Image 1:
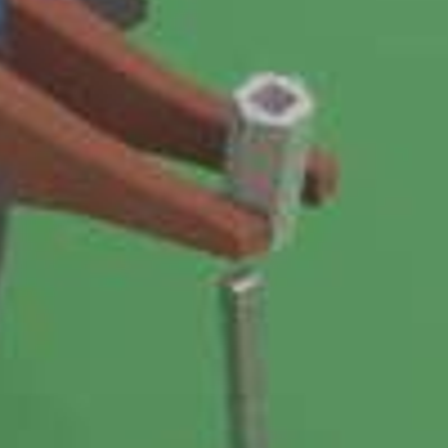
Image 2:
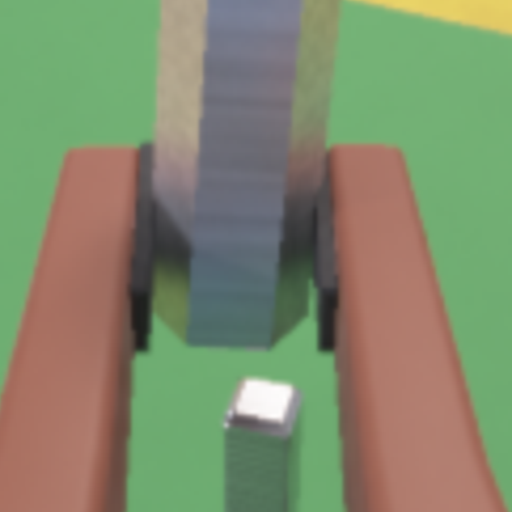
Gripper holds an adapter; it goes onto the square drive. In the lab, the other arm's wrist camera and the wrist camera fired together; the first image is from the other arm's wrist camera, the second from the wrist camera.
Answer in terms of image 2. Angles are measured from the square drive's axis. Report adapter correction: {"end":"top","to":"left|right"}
{"end":"top","to":"left"}
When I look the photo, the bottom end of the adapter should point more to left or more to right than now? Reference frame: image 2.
right
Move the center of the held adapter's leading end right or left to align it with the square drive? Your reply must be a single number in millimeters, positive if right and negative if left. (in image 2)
+3.4
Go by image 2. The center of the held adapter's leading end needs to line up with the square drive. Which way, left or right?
Right
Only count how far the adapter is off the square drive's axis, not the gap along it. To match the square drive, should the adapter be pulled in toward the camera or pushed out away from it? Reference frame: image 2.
Pulled in
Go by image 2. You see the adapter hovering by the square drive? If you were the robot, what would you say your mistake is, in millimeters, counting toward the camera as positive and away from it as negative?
-1.7 mm
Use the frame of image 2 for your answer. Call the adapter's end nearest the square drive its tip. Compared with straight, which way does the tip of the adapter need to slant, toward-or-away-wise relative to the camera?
Away from the camera
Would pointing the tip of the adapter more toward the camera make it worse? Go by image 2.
Yes
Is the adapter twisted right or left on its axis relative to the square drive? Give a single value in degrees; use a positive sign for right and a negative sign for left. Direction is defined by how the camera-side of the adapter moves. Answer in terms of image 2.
+16
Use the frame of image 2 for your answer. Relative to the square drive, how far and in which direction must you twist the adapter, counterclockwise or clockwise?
Twist it 16° clockwise.
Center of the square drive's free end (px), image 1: (239, 274)
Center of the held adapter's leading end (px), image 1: (255, 230)
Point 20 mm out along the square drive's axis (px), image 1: (235, 188)
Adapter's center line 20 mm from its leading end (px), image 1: (266, 155)
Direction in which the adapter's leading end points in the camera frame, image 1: [-0.07, 0.65, 0.76]
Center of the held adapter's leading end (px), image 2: (227, 314)
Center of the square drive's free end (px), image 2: (263, 399)
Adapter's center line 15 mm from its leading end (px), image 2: (238, 162)
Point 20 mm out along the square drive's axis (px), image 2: (266, 234)
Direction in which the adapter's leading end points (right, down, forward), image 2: [-0.06, 0.88, 0.48]
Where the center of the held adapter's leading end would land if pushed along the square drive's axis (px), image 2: (228, 386)
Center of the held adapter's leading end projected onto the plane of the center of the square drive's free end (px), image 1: (257, 269)
